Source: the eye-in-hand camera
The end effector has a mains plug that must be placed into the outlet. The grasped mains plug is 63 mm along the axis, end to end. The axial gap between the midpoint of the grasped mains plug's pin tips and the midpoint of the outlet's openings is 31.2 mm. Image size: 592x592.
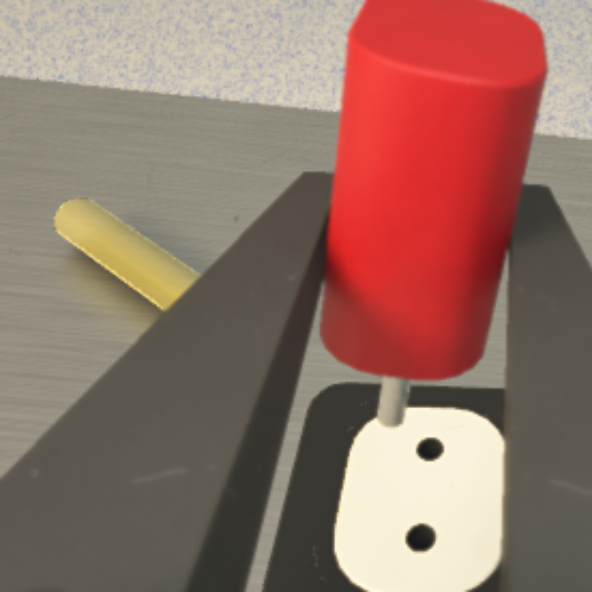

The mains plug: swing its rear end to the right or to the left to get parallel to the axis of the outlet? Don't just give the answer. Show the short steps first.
Lower end at (397, 379)
50 mm back along its center line: (439, 117)
If it were straight, that would be at (389, 141)
The difference has a component of 50.4 px to the right
At about 7.32 px/mm, that's 50.4 / 7.32 = 6.9 mm
Its rear end leans asin(6.9 / 50) = 8° that way, so its lower end points to the left
Final answer: left

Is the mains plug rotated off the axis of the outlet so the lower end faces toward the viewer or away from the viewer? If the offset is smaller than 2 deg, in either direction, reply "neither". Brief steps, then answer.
Lower end at (397, 379)
50 mm back along its center line: (439, 117)
If it were straight, that would be at (389, 141)
The difference has a component of 29.9 px away from the viewer
At about 4.06 px/mm, that's 29.9 / 4.06 = 7.4 mm
Its rear end leans asin(7.4 / 50) = 9° that way, so its lower end points toward the viewer
Final answer: toward

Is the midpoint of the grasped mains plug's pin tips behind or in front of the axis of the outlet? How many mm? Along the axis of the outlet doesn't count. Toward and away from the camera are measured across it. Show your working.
Lower end at (397, 379), outlet at (425, 491)
Gap along the axis ≈ 31.2 mm
Pushed straight in, it lands at (400, 481)
Its miss has a component of 12.1 px away from the viewer
Scale that way ≈ 4.6 px/mm
Offset = 12.1 / 4.6 = 2.6 mm
Final answer: behind, 2.6 mm

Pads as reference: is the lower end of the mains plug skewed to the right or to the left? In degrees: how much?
left, 7 deg
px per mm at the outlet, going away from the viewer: 4.6
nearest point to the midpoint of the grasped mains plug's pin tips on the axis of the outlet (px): (426, 390)
